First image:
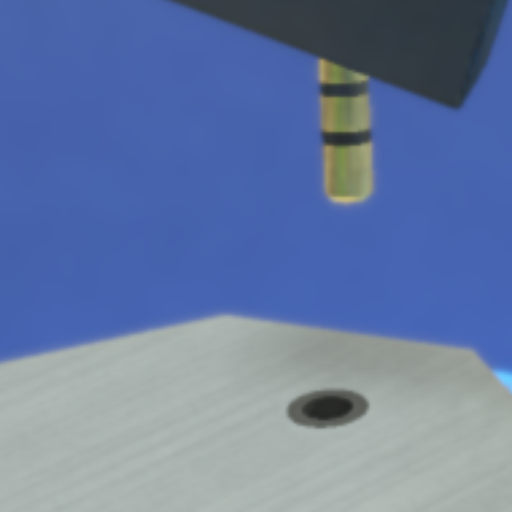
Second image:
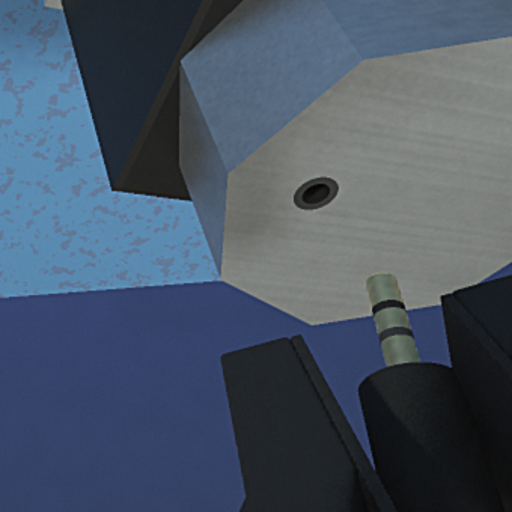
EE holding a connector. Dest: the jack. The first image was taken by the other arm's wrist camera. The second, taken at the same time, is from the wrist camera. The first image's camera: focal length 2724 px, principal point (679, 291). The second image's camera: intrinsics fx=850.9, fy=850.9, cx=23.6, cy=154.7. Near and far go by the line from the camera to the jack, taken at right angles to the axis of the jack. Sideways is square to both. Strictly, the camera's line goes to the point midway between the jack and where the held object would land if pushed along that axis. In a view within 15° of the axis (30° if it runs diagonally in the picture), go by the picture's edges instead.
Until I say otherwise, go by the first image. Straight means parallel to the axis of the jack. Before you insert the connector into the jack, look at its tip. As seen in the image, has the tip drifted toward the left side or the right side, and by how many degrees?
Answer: The left side, 2 degrees

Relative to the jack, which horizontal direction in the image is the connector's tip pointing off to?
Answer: Left

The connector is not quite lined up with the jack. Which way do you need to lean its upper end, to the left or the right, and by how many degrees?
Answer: To the left, 2°

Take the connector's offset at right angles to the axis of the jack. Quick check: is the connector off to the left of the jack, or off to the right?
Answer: It's off to the right.

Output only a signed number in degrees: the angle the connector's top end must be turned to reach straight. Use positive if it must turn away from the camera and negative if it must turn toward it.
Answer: -11

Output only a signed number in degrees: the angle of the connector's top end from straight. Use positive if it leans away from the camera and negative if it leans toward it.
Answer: 11

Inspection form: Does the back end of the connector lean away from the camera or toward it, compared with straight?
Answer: The back end leans 11° away from the camera.

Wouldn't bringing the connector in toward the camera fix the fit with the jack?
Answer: No

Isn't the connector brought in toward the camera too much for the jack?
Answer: Yes

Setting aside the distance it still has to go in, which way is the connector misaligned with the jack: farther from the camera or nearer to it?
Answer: Nearer
